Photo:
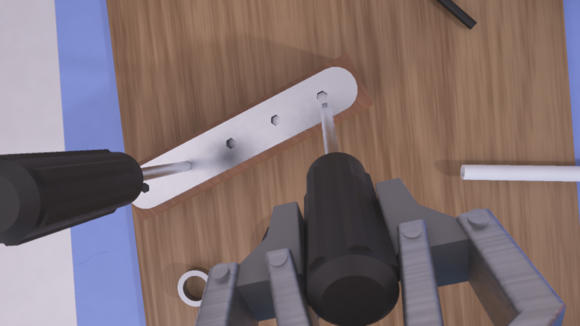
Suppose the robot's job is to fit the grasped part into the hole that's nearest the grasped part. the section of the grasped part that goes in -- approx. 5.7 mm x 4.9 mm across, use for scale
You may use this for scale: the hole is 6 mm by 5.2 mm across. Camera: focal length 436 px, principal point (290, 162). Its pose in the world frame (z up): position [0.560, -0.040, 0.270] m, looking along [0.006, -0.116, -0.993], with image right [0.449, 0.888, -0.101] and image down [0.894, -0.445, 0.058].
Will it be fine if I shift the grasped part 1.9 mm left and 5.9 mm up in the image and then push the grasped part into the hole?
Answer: Not yet. Tilt the grasped part's rear end 3.7° left and 20.9° up in the image, pivoting on its tip. Roll it 12.7° counterclockwise, as seen from its rear end. Then make that move, and push it straight in.

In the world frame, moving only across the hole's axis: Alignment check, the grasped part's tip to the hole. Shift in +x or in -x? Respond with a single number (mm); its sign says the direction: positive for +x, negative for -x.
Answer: -6.1

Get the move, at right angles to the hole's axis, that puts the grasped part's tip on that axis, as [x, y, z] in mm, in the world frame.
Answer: [-6.1, 1.0, 0.0]

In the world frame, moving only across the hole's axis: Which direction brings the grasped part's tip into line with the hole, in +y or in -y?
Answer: +y

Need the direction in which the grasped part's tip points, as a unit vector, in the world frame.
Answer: [-0.35, 0.10, -0.93]
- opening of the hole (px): (322, 96)
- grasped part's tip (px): (325, 107)
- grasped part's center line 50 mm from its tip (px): (330, 143)
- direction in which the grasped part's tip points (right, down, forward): [0.03, -0.41, 0.91]

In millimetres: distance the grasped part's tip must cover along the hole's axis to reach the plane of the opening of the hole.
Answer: Unclear from nearly end-on: probably 0 to 15 mm. A side view would settle it.
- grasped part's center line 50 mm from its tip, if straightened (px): (323, 98)
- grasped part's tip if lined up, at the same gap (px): (321, 95)
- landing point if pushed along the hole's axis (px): (325, 107)
